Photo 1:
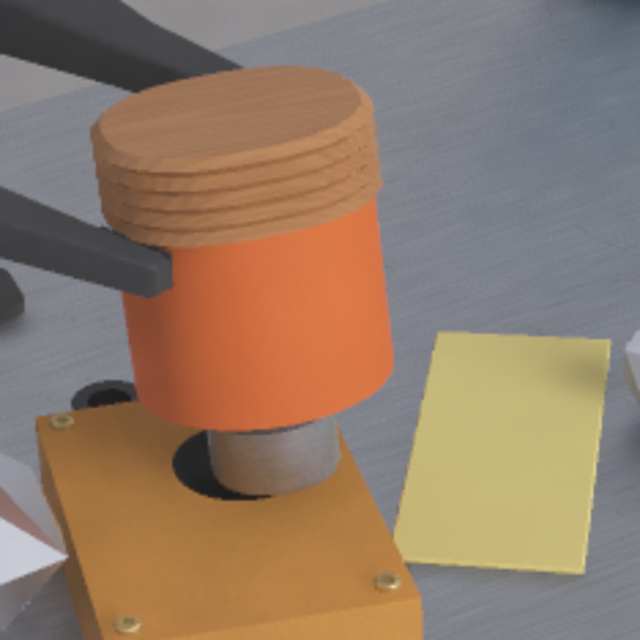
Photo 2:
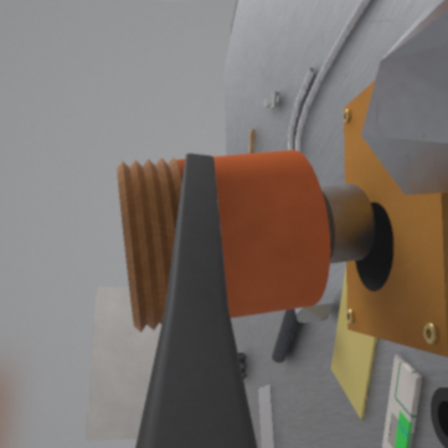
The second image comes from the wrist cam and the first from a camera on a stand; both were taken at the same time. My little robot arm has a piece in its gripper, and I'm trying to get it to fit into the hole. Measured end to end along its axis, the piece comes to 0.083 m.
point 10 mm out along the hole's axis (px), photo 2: [344, 245]
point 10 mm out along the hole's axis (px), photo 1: [240, 422]
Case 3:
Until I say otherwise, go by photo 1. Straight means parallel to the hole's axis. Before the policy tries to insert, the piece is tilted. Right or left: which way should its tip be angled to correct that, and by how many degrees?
Left, 4 degrees
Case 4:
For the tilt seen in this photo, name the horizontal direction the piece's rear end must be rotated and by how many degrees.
Right, 4°
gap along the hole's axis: 3.3 mm
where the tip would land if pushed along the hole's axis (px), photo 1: [277, 479]
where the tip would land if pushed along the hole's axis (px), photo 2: [364, 221]
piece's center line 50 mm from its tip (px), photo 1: [248, 256]
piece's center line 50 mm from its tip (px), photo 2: [222, 236]
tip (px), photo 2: [356, 221]
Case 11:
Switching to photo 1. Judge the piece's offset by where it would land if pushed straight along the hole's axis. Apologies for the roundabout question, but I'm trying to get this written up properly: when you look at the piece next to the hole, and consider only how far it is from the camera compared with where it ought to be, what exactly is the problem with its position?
It's too close to the camera
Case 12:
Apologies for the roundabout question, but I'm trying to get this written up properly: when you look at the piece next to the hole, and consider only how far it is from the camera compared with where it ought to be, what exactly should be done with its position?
Move it farther from the camera
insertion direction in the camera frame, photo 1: [0.11, 0.87, 0.48]
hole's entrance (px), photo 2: [372, 246]
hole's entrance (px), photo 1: [243, 460]
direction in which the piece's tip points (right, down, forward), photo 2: [0.98, -0.11, 0.18]
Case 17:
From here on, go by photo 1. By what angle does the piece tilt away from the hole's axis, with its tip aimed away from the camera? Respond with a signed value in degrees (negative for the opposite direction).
-7
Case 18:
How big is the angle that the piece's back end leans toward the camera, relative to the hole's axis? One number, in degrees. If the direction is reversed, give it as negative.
-7
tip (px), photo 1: [276, 467]
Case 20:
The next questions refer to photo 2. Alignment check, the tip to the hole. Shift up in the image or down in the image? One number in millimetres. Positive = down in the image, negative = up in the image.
+8.8
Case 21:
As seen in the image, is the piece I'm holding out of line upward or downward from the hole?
upward
